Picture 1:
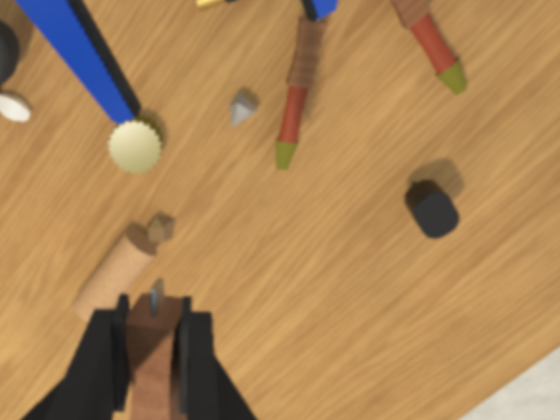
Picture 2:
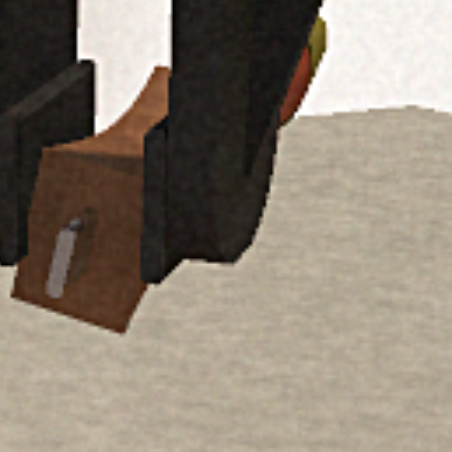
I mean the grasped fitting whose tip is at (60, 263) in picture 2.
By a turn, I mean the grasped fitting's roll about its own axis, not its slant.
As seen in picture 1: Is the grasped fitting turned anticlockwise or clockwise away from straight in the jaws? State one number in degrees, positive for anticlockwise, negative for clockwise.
-12
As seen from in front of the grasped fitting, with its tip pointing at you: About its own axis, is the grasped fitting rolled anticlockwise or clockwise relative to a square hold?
Clockwise
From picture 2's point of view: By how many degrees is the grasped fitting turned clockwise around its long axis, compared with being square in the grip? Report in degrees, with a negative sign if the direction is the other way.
12
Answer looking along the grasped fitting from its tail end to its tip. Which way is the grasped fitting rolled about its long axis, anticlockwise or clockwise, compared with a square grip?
Anticlockwise
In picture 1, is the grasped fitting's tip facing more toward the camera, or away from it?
Toward
